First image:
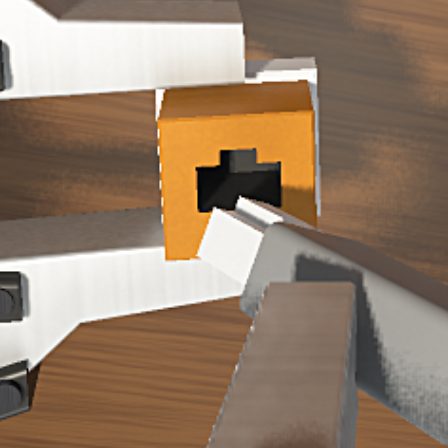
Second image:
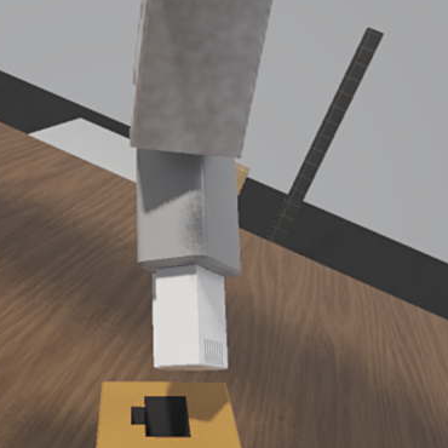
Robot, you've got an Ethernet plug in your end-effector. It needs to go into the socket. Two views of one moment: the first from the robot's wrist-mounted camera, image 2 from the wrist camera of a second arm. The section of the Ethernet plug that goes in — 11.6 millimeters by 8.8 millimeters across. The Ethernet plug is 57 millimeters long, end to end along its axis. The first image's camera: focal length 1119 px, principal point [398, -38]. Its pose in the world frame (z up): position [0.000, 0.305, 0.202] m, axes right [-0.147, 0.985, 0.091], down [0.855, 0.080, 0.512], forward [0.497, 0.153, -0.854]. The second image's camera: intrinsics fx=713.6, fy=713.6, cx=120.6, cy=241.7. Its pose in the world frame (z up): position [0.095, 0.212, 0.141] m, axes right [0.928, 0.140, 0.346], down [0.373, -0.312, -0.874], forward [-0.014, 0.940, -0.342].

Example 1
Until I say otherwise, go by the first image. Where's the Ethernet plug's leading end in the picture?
[239, 238]

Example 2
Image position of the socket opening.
[239, 187]

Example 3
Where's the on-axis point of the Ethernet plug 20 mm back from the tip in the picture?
[326, 288]

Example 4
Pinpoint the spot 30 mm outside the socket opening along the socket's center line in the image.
[238, 284]

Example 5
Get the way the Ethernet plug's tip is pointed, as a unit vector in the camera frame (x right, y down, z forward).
[-0.64, -0.11, 0.76]

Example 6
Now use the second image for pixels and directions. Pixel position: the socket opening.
[166, 415]

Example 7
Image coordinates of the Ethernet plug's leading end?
[193, 368]

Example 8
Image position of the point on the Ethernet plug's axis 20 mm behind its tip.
[189, 240]

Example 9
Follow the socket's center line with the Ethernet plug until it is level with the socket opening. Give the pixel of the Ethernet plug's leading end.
[192, 416]

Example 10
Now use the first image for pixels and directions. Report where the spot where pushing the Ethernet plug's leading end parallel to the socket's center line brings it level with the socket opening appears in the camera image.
[239, 213]

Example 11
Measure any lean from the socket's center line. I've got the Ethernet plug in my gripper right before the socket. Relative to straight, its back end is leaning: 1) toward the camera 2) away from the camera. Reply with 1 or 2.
1

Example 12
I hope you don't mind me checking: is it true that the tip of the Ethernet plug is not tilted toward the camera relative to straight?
Yes

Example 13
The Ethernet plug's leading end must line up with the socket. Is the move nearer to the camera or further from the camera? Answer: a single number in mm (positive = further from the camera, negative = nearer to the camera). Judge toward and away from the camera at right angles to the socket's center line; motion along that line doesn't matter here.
-4.0

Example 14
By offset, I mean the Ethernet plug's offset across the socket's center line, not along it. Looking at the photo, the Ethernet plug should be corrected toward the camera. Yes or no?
Yes

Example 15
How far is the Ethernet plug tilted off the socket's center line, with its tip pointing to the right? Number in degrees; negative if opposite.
-32

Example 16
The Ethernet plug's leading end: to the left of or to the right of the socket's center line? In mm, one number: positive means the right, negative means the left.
0.0

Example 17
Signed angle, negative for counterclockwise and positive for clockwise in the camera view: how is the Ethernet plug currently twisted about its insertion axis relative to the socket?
27°
